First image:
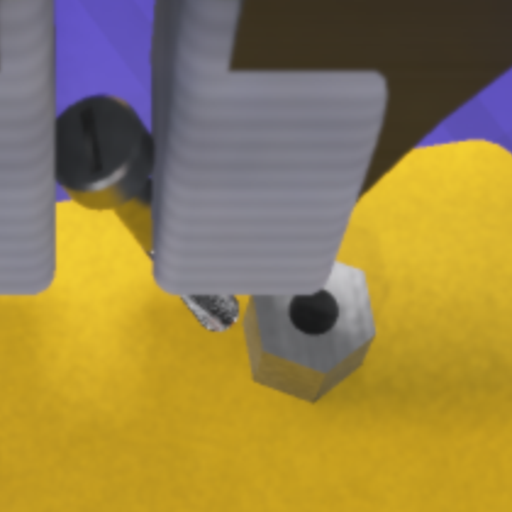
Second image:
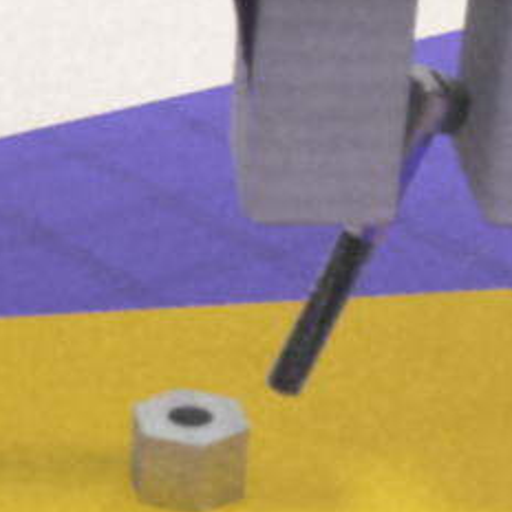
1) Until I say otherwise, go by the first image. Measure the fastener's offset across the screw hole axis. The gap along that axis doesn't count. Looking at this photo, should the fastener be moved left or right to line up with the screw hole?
It should be moved right.

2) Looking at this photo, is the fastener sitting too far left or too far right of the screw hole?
It's sitting too far left.

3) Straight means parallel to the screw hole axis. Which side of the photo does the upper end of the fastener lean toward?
The left.

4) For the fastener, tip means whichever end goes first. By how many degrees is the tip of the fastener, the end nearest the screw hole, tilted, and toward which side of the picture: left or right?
20° to the right

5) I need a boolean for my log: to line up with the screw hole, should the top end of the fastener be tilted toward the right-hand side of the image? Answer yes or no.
yes

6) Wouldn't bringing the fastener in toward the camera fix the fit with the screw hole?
No

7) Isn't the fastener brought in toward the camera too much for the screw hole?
Yes

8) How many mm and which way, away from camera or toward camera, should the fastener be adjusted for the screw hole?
2.9 mm away from the camera.
